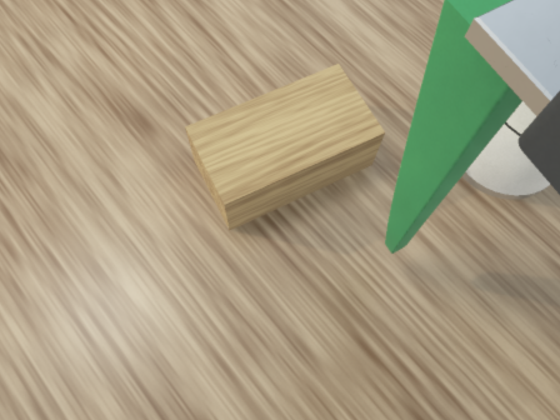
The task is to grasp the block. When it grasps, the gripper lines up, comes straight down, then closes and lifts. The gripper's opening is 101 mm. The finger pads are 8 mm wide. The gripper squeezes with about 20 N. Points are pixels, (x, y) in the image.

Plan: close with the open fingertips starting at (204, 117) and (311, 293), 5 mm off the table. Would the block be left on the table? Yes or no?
No
